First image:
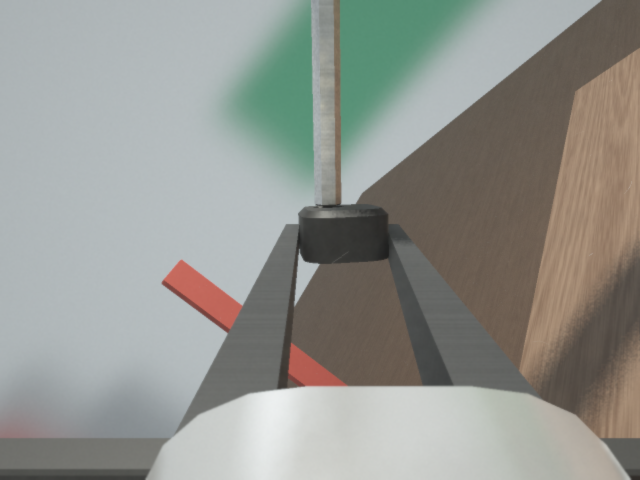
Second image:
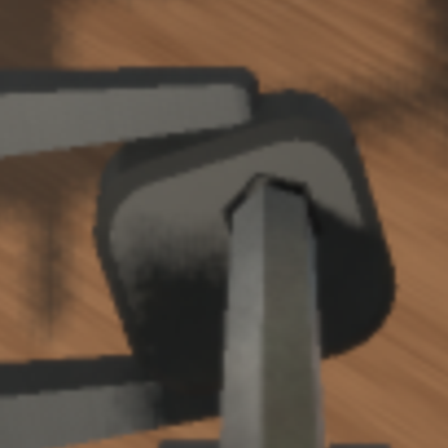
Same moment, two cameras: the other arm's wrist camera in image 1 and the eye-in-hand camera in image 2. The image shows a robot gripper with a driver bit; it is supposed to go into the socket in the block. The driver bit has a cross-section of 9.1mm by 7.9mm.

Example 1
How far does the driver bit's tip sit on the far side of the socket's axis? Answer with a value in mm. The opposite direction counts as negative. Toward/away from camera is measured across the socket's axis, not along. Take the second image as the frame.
0.1

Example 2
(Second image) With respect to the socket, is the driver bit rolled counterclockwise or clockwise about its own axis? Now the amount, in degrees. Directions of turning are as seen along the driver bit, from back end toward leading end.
Clockwise, 5°

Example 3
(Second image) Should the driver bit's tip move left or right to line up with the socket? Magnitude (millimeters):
0.0 mm

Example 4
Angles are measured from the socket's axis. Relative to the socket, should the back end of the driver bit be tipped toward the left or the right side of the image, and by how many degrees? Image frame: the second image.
Toward the right side, 2 degrees

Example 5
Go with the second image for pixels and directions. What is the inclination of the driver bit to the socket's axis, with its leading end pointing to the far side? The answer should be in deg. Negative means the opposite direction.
-1

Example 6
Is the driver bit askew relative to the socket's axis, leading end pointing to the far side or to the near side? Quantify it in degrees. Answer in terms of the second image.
Near side, 1°
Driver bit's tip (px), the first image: [328, 205]
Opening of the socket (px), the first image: [327, 206]
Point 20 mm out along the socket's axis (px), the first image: [325, 147]
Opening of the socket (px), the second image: [272, 221]
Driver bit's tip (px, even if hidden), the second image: [272, 223]
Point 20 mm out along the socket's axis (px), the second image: [279, 276]
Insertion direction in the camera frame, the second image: [-0.01, -0.39, 0.92]
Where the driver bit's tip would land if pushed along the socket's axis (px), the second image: [272, 222]
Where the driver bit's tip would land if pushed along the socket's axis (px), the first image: [328, 206]

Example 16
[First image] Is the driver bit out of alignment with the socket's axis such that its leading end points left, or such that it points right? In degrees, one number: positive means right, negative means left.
-1
